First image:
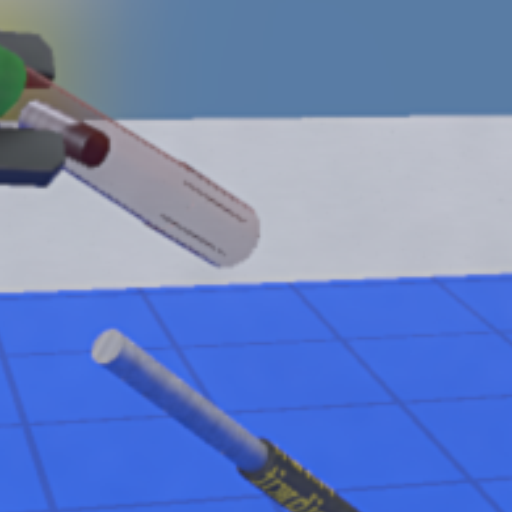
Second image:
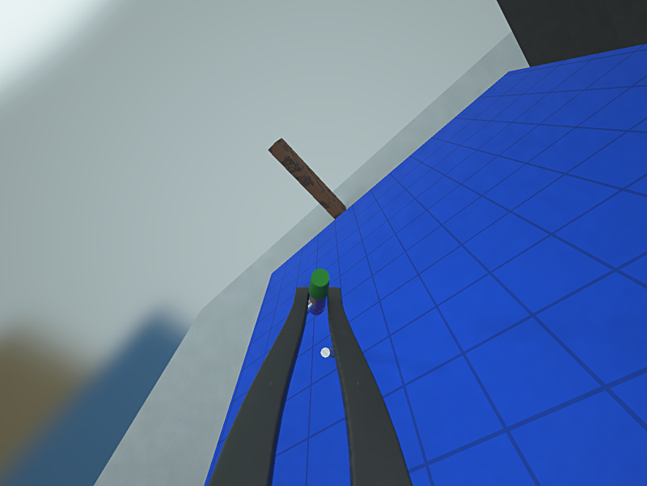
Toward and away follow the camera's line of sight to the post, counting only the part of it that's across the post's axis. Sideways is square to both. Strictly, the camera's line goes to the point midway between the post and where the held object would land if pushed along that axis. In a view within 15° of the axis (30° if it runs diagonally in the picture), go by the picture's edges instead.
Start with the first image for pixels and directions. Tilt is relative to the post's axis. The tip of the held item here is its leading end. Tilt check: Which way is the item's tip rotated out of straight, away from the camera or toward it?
The tip is rotated 8.4° away from the camera.
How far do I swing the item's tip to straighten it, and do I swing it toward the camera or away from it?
8.4°, toward the camera
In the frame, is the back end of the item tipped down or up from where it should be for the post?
down
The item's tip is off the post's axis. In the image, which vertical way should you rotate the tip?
Down
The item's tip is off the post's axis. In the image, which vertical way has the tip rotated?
Up
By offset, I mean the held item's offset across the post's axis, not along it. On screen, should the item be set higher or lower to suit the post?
lower
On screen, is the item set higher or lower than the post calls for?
higher
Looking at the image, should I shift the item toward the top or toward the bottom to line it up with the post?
Shift it toward the bottom of the image.
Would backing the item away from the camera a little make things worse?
No
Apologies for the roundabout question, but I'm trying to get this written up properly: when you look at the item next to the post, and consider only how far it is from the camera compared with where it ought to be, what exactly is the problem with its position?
It's too close to the camera
